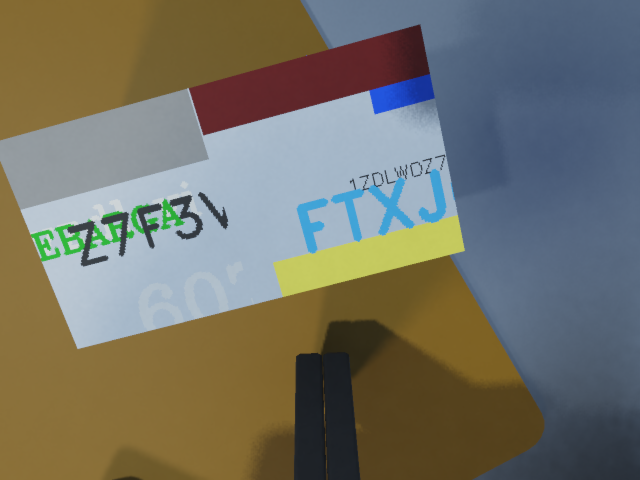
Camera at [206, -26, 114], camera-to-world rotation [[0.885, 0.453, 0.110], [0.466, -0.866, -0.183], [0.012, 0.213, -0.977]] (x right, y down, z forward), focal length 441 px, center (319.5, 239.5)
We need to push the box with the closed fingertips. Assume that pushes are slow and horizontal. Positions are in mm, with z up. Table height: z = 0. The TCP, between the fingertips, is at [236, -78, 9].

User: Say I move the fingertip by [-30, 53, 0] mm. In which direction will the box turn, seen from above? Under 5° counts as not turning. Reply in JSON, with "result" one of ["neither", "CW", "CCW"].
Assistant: {"result": "CCW"}
